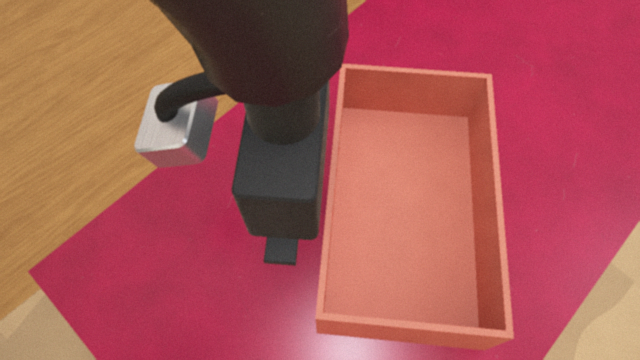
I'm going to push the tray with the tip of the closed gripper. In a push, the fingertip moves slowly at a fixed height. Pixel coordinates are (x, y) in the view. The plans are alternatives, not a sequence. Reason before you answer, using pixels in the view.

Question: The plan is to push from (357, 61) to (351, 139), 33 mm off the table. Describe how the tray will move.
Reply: Center of mass: (406, 202)
Looking along the push, its line passes 45 mm right of the center of mass.
Pushing on the right turns it counterclockwise.
Answer: It slides, and turns counterclockwise by about 15° (seen from above).

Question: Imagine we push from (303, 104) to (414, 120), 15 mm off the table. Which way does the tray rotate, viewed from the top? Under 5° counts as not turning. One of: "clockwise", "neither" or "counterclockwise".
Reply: Center of mass: (406, 202)
Looking along the push, its line passes 77 mm left of the center of mass.
Pushing on the left turns it clockwise.
Answer: clockwise
